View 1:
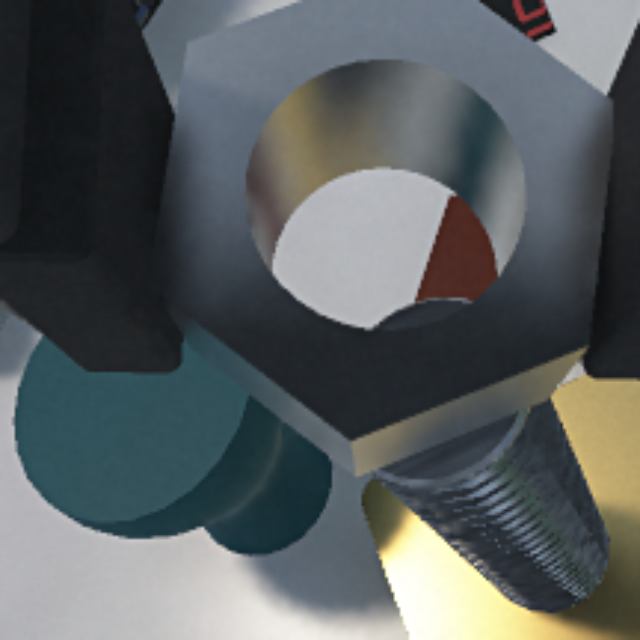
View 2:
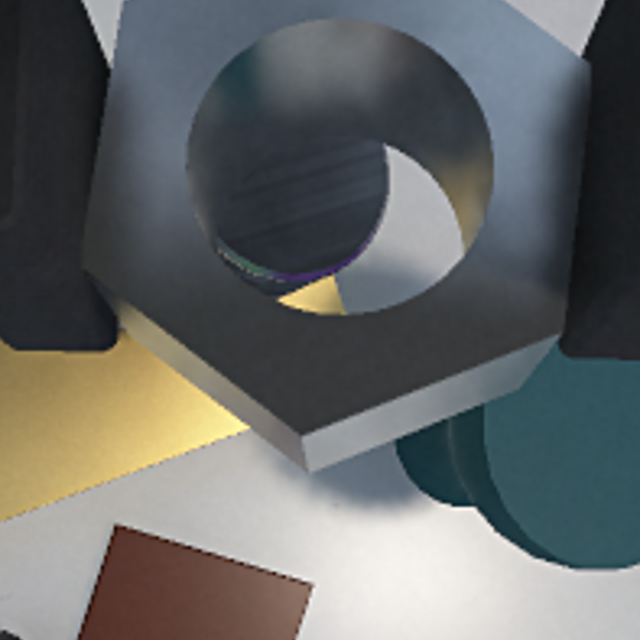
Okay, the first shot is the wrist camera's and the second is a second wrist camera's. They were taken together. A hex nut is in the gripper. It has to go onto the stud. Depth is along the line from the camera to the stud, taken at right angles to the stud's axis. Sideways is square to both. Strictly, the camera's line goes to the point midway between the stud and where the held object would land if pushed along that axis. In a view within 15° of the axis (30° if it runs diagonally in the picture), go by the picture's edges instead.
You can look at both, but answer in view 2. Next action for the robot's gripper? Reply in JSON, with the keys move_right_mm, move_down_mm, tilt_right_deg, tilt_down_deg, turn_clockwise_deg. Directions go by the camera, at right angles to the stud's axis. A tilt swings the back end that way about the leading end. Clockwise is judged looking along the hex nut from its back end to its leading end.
{"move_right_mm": -2.6, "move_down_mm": -10.0, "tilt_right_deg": 19, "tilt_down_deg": 10, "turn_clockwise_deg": 0}

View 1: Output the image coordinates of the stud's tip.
(430, 387)

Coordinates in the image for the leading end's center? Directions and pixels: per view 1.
(385, 276)

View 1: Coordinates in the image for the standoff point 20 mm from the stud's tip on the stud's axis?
(370, 303)

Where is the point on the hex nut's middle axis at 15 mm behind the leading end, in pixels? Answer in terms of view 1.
(385, 218)

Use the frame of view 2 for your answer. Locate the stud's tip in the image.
(290, 168)

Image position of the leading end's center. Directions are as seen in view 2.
(339, 254)

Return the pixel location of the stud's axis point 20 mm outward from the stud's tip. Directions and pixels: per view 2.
(356, 112)

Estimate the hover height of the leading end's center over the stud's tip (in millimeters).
8.0

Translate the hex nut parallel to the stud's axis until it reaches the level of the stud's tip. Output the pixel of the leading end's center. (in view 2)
(314, 266)

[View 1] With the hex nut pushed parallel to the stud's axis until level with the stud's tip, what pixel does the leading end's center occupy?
(407, 311)

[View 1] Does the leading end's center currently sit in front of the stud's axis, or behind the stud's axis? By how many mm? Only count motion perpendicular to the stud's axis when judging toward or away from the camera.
10.0 mm behind
